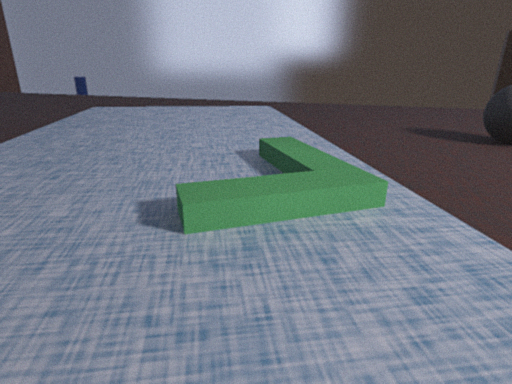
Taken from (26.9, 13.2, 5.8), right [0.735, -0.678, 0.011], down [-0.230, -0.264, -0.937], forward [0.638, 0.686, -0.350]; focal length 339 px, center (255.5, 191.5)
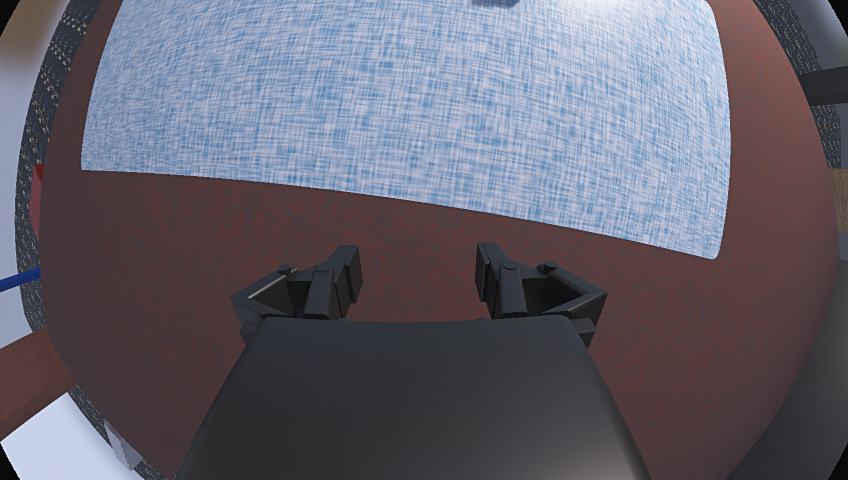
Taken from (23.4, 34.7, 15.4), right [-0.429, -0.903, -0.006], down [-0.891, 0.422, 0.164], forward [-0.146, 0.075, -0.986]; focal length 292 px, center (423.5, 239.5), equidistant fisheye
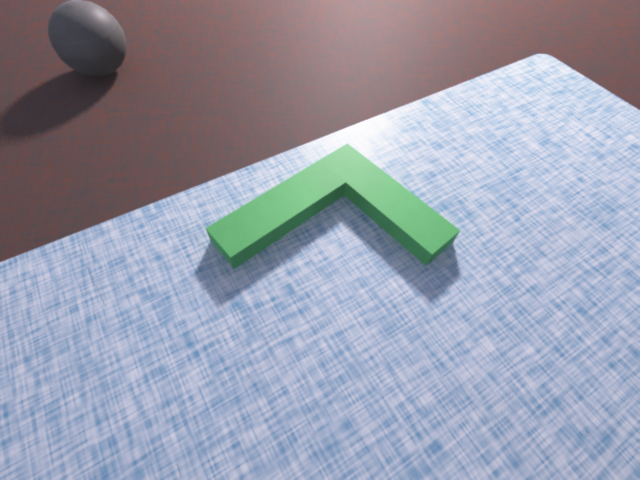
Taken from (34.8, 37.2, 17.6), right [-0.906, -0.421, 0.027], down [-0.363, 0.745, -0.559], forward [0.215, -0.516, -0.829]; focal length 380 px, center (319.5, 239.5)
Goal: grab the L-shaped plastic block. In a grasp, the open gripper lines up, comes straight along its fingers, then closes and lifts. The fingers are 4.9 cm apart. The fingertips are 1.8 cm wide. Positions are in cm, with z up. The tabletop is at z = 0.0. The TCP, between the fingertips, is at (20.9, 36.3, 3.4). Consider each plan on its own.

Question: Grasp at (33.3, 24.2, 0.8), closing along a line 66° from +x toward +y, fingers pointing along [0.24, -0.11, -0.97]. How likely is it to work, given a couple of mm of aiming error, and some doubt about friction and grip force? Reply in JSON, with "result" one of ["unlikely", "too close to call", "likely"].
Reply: {"result": "likely"}

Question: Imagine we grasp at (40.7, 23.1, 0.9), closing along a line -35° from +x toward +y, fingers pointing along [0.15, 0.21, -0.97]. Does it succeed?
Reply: Yes.

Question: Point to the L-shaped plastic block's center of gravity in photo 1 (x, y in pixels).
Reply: (292, 176)

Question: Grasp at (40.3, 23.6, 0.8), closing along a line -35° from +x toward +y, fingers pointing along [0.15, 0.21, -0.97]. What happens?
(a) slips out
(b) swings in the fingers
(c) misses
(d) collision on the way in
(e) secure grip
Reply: e

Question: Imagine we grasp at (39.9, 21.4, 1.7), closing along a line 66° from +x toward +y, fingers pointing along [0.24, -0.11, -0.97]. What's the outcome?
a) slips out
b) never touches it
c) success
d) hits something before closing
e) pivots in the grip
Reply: b

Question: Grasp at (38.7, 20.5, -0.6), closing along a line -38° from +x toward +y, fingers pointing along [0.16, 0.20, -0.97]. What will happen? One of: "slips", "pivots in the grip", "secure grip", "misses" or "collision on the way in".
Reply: collision on the way in

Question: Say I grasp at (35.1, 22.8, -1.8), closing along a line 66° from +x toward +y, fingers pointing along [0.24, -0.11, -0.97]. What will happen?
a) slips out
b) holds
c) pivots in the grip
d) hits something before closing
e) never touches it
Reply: d

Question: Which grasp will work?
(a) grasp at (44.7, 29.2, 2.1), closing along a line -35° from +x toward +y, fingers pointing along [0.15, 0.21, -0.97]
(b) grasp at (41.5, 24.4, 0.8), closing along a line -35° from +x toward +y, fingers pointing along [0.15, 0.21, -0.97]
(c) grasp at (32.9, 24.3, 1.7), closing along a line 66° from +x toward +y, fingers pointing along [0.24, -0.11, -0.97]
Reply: (b)

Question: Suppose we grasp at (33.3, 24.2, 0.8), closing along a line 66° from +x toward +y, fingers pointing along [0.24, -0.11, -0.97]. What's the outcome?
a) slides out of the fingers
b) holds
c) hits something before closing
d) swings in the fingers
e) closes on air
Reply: b

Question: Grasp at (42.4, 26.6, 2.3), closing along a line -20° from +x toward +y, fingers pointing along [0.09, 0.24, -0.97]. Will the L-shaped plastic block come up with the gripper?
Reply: No.
